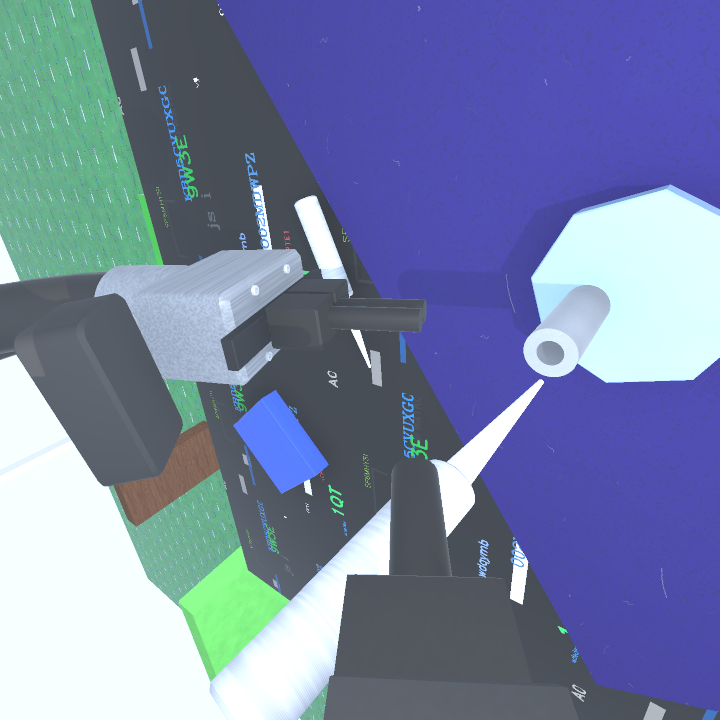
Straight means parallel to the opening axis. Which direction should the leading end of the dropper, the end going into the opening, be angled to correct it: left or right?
left
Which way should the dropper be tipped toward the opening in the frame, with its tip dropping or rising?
dropping
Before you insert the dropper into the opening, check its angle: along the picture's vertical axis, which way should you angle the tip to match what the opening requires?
Down
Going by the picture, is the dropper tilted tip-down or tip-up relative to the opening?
tip-up
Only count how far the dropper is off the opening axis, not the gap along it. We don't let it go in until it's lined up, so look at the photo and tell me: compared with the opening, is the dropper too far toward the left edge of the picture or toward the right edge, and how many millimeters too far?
Toward the right edge, 3.6 mm
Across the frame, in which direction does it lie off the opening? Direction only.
right
